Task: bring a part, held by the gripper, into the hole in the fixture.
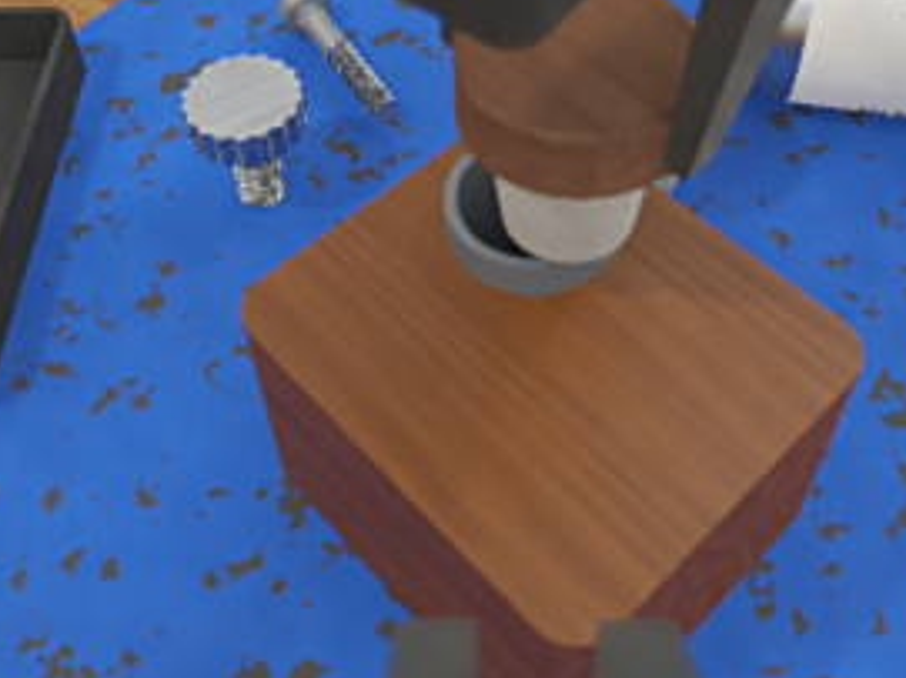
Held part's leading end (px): [567, 210]
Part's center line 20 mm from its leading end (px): [573, 133]
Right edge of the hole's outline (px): [611, 201]
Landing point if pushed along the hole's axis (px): [566, 232]
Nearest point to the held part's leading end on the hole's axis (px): [534, 174]
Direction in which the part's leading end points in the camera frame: [0.00, 0.70, 0.71]
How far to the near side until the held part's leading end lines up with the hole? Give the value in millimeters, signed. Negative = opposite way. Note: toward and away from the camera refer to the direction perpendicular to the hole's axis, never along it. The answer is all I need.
-8.1
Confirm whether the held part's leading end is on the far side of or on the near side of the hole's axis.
Near side
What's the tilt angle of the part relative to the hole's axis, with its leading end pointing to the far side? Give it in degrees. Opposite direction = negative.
-1
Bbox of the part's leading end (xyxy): [502, 162, 632, 262]
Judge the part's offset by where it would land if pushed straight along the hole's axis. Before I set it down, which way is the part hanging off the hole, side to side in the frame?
Right
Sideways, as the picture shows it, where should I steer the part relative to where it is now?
Further left
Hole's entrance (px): [533, 196]
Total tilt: 1 degree
